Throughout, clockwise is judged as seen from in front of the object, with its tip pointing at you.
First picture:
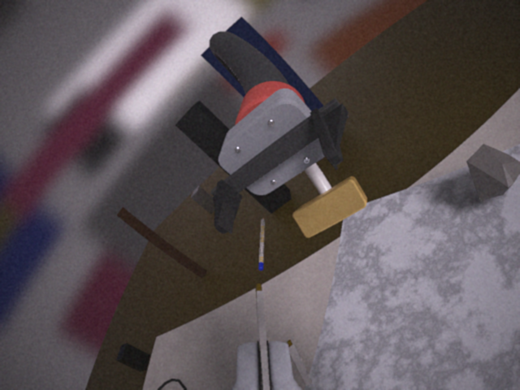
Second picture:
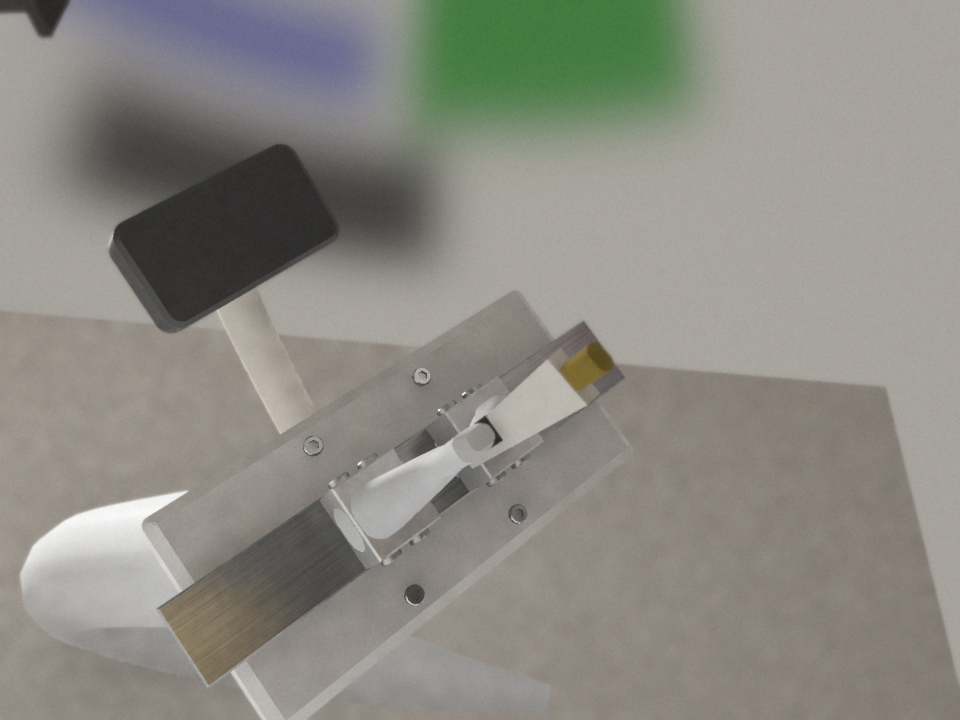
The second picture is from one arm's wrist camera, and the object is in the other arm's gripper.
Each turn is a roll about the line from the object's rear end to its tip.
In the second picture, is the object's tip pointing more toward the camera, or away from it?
toward
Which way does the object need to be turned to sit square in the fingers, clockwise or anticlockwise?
clockwise
